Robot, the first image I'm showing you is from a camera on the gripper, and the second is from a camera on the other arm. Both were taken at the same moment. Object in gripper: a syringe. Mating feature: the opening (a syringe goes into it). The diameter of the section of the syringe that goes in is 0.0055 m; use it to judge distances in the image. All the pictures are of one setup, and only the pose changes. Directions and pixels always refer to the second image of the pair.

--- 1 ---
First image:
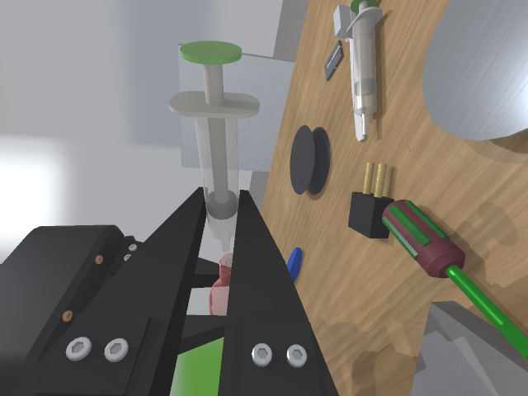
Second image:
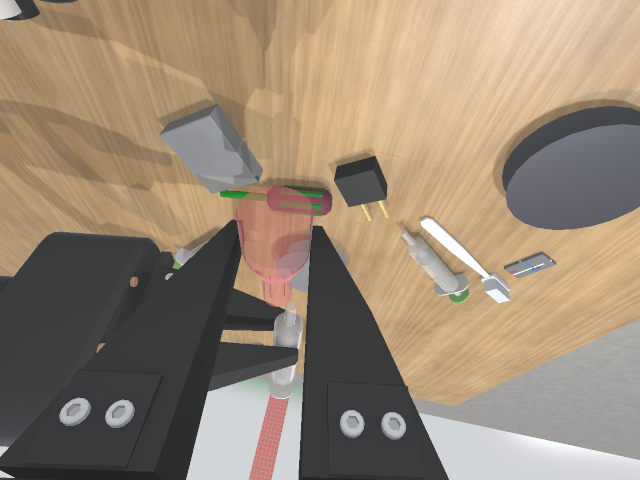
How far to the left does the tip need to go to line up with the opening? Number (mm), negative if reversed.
5.9

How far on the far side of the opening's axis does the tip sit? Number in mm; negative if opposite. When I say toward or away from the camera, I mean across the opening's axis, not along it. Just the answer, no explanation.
-4.5

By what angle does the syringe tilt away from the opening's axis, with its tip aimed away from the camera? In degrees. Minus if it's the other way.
2

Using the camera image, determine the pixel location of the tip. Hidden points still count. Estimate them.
(291, 306)

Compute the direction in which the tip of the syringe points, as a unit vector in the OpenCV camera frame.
[0.13, -0.69, -0.72]

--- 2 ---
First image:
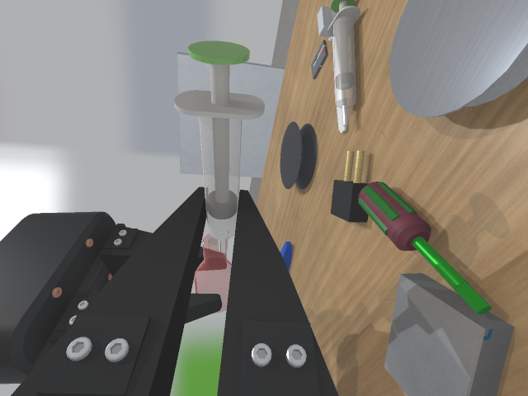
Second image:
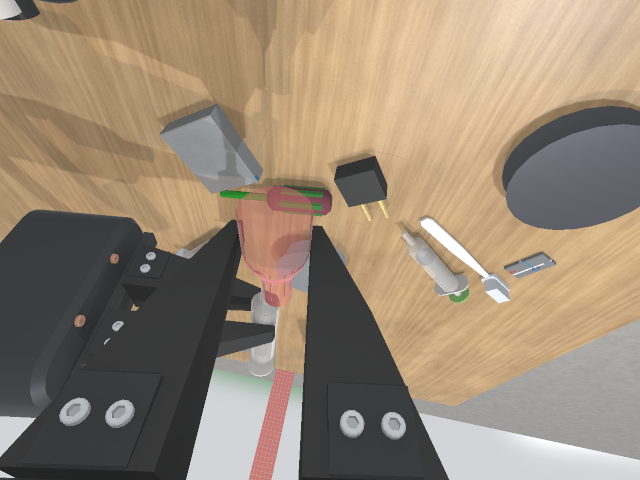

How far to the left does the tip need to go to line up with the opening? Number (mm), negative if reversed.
-4.6

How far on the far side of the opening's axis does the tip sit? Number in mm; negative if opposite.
5.8

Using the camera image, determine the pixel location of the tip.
(266, 284)

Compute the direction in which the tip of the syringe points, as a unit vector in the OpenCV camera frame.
[0.15, -0.66, -0.74]

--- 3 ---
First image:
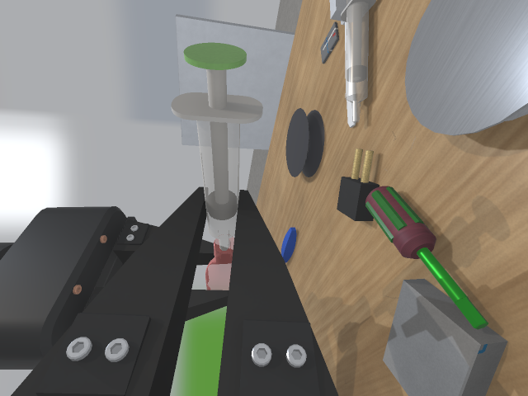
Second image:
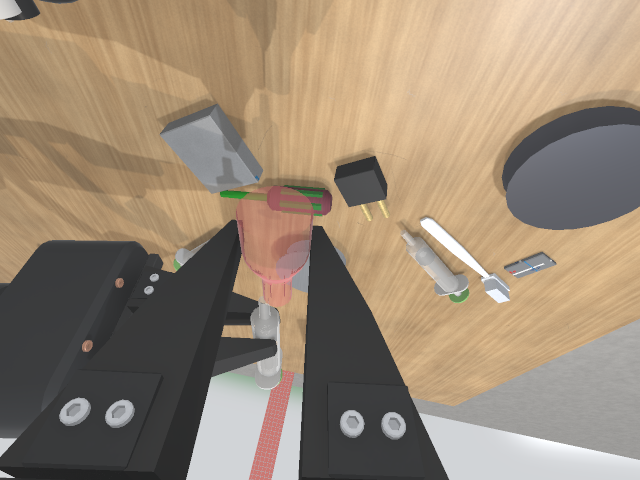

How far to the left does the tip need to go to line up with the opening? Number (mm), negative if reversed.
-6.3

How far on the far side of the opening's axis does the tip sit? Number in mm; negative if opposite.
1.3

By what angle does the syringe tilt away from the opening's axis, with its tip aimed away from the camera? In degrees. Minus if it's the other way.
1

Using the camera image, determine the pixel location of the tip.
(263, 299)

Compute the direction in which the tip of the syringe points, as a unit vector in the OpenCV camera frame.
[0.08, -0.67, -0.74]

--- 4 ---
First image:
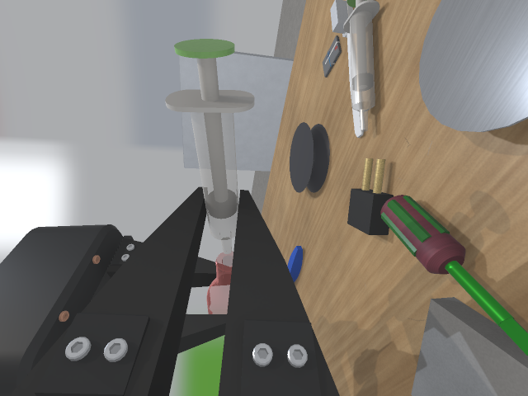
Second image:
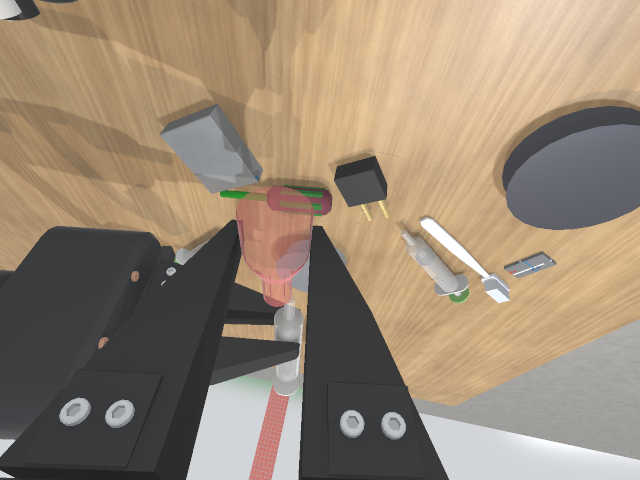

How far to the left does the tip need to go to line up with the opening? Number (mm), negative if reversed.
5.2

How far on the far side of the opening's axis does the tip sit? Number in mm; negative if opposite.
-1.6

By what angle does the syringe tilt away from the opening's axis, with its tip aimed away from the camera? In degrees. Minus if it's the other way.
3

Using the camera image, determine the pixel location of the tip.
(289, 298)

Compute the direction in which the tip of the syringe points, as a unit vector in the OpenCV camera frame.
[0.08, -0.70, -0.71]
